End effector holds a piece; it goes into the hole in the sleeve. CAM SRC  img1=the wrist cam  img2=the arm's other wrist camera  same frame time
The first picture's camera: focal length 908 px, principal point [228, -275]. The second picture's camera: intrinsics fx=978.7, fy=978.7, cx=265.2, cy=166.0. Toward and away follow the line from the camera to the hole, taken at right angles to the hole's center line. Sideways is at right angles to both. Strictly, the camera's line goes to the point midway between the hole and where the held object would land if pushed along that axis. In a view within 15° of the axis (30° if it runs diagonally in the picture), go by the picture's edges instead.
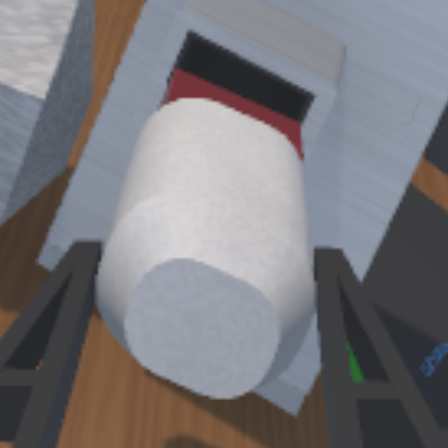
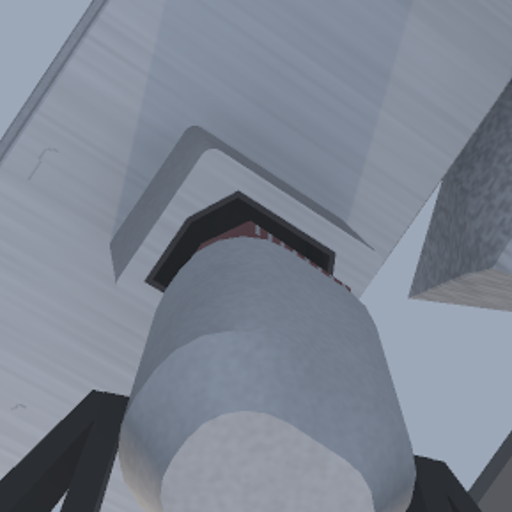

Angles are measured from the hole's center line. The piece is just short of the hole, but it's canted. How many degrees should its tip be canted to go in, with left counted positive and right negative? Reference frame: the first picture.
-9°
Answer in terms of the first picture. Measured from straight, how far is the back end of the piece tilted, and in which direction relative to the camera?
7°, toward the camera
